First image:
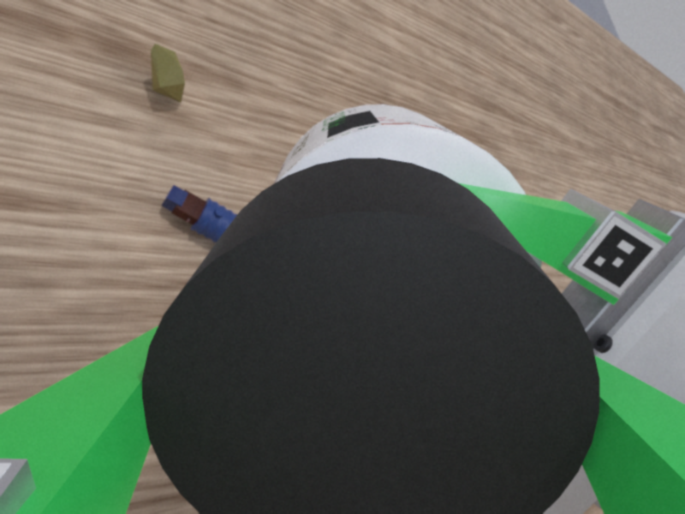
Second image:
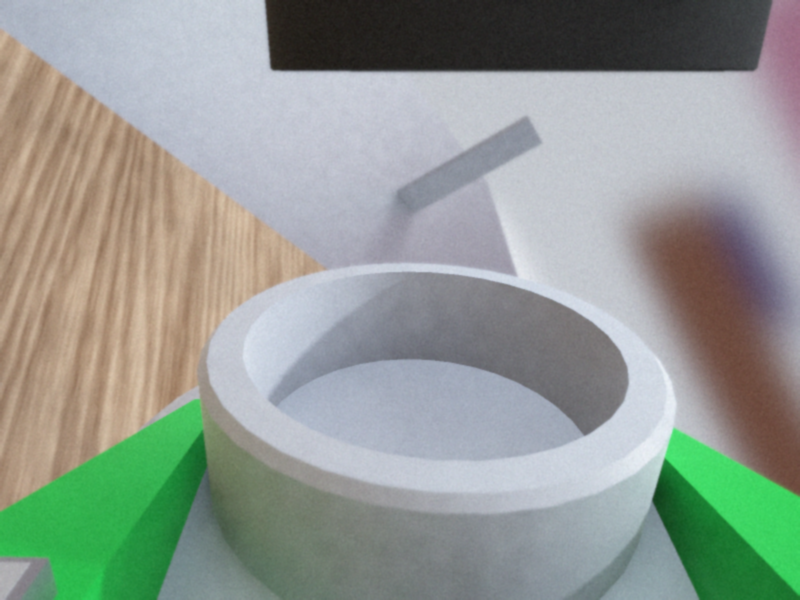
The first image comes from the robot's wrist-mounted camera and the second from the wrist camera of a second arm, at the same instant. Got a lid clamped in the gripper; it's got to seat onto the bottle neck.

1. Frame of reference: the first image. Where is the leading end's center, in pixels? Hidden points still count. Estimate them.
[364, 316]
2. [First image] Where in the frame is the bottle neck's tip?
[404, 313]
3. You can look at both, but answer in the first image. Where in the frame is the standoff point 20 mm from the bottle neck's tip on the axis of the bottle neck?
[417, 360]
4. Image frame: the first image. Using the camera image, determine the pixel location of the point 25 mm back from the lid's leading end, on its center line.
[366, 414]
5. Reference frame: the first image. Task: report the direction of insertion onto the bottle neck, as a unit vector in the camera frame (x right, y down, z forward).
[-0.02, -0.37, 0.93]
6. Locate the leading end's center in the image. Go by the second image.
[498, 70]
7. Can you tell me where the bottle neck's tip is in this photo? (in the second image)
[434, 338]
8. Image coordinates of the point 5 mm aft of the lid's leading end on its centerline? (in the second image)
[500, 27]
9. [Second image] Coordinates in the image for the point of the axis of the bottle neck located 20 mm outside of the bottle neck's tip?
[447, 167]
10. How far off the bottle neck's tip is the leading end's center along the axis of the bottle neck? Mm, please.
29.1 mm
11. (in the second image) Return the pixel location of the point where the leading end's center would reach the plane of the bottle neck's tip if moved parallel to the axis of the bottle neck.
[474, 283]
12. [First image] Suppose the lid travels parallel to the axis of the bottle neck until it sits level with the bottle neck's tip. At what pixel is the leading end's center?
[357, 256]
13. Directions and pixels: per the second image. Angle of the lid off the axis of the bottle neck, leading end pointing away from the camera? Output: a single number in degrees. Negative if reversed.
-1
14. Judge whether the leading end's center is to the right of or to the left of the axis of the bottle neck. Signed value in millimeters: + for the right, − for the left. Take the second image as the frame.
4.6
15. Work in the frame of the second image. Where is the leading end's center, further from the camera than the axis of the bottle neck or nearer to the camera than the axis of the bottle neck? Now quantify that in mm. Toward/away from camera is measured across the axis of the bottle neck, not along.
Further, 18.8 mm
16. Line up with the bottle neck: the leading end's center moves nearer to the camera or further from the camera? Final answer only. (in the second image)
Nearer
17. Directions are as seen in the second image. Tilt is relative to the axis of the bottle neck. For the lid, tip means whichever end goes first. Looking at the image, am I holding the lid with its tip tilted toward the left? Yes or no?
No
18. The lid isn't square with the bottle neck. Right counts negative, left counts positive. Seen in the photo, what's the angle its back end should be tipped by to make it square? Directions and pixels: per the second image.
-3°
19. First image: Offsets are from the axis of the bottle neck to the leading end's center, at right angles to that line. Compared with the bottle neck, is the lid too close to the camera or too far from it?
Too close
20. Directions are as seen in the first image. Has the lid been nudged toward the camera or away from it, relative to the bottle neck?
Toward it
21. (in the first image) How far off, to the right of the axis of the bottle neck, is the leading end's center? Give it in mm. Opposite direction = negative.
-8.2
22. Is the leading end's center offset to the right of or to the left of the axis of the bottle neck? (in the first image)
Left
